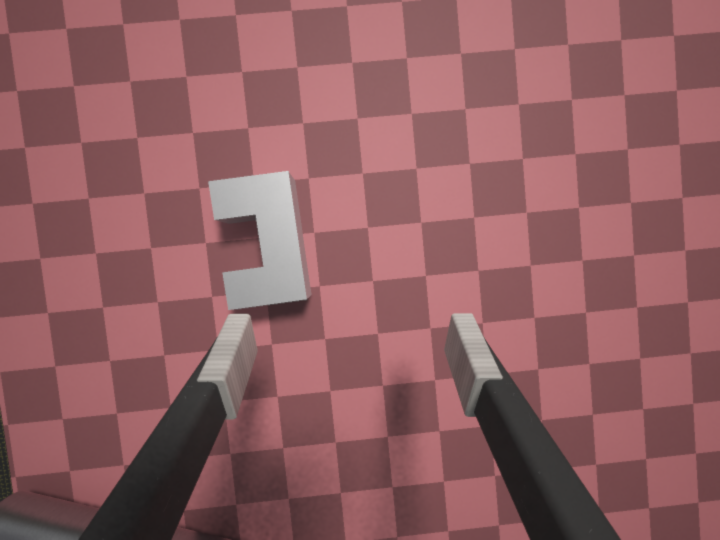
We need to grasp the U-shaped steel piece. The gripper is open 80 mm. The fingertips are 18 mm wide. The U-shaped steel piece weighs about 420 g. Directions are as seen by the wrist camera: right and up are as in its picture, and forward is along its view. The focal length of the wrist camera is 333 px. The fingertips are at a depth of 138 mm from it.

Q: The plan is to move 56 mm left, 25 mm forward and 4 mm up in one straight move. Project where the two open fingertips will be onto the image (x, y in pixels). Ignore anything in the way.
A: [155, 315] and [319, 315]

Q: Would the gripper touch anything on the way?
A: No
